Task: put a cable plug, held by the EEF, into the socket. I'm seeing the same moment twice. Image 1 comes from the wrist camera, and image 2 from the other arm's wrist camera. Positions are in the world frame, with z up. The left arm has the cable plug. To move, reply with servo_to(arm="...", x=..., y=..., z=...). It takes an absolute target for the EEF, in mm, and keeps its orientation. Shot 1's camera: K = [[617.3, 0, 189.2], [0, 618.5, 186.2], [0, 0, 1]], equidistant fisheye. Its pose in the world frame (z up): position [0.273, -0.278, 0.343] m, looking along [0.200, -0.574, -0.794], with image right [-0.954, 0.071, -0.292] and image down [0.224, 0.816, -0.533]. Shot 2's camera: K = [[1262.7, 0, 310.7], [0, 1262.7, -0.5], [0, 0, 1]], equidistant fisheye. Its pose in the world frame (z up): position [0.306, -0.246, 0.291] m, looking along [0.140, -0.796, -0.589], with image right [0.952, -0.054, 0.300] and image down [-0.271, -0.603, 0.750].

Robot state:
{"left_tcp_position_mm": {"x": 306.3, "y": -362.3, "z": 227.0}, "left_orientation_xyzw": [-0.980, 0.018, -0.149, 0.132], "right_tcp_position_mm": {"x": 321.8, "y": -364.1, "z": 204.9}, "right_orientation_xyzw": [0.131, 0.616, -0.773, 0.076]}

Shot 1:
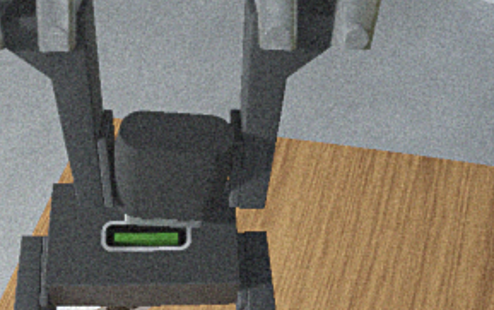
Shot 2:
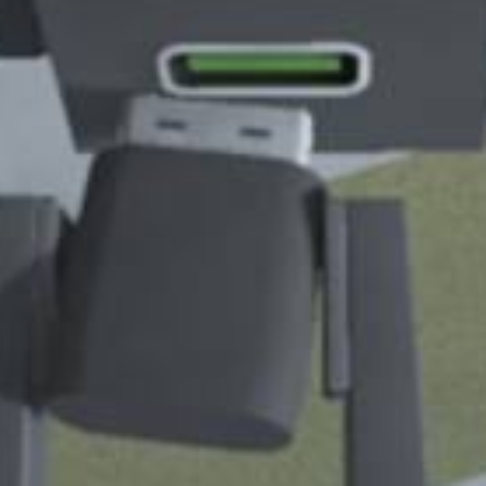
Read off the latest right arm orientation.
[0.131, 0.616, -0.773, 0.076]
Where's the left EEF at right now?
{"x": 306.3, "y": -362.3, "z": 227.0}
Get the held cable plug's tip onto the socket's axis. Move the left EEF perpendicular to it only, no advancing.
servo_to(arm="left", x=311.4, y=-359.0, z=228.3)
